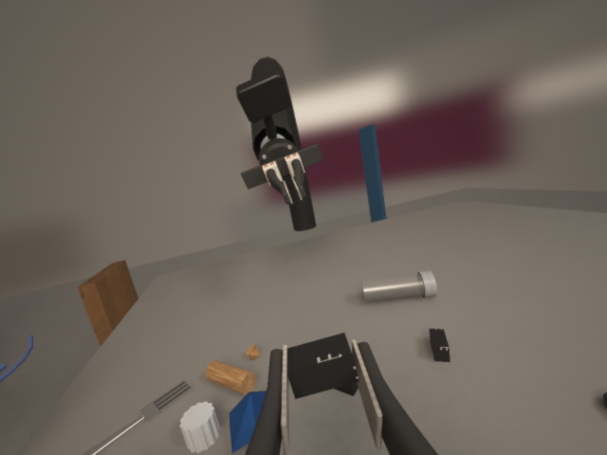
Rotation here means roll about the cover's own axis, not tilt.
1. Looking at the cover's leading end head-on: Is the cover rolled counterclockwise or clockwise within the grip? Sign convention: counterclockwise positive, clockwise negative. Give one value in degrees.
-12
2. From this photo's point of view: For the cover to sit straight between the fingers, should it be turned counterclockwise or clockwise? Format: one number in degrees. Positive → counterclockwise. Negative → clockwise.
-12
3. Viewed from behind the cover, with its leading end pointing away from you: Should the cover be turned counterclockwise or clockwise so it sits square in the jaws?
Clockwise
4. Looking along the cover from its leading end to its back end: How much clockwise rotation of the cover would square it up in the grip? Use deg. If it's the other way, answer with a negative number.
-12
